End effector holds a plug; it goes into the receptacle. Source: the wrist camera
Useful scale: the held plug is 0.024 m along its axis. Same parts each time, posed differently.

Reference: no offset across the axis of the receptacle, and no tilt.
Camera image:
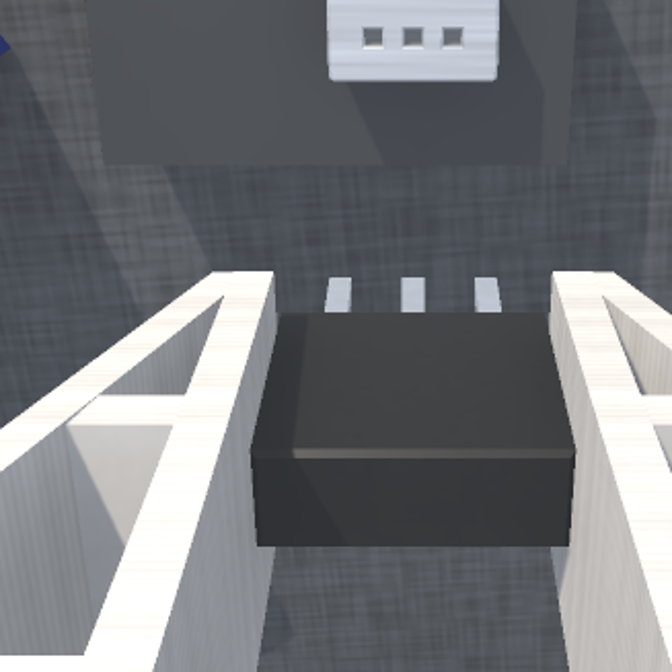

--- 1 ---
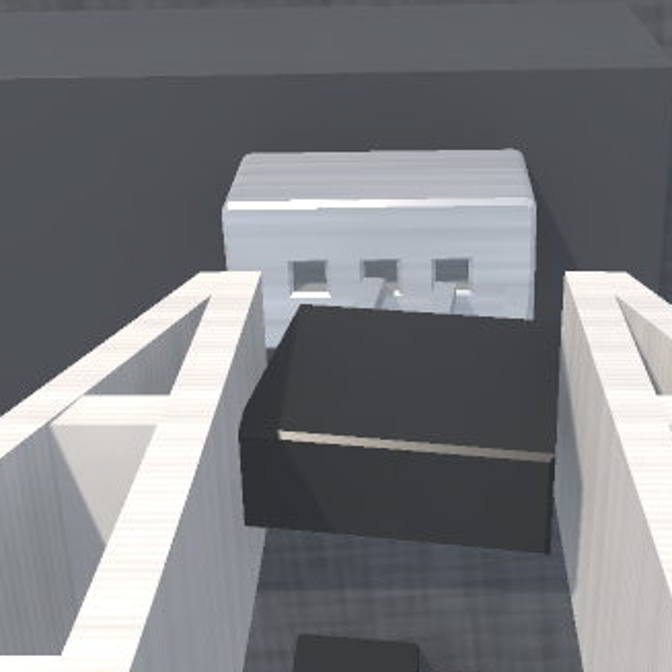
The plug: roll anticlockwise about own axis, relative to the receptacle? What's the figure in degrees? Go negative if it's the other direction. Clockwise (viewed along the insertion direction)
-1

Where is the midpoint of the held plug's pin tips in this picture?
[445, 292]

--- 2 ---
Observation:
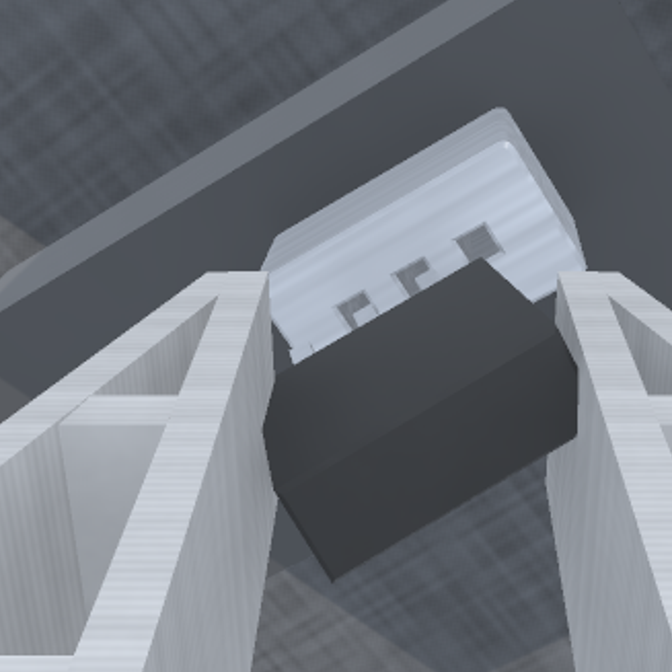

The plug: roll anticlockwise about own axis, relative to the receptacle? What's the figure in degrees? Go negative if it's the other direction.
-5

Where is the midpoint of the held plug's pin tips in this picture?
[366, 317]

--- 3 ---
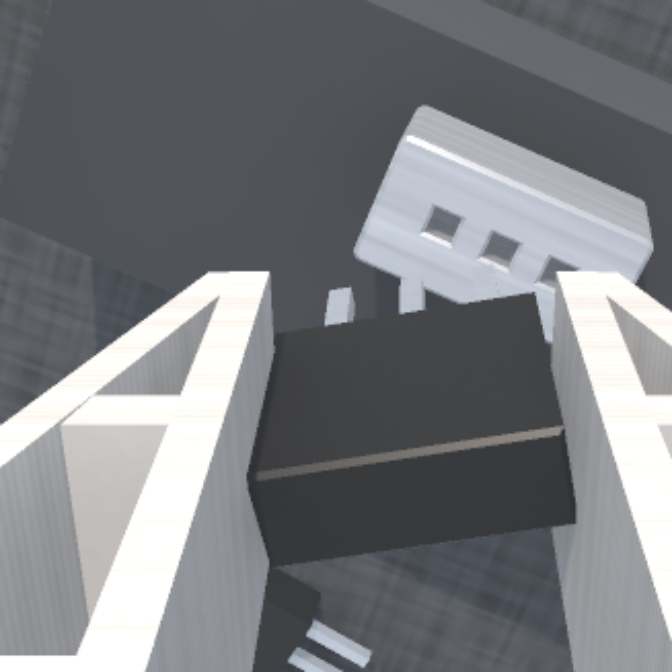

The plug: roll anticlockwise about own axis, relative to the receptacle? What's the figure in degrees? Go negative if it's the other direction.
32

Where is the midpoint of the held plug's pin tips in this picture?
[413, 286]
